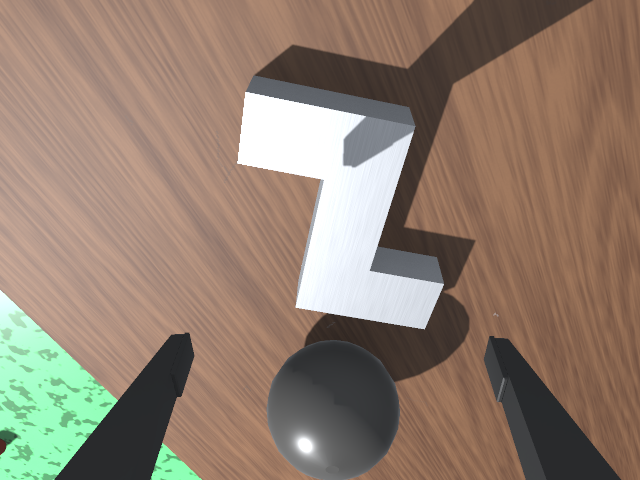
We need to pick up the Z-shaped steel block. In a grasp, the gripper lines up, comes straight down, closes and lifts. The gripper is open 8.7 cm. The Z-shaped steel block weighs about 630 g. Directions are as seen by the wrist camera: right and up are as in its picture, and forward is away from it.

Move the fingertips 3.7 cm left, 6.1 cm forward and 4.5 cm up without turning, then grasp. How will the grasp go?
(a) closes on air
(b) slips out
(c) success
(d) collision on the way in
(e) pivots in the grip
d

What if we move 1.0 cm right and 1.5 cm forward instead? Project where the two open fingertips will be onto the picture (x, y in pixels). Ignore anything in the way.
(235, 334) and (501, 337)

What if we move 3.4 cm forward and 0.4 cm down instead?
(215, 335) and (454, 337)

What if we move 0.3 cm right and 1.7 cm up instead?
(203, 285) and (497, 287)

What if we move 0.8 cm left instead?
(166, 343) and (459, 347)
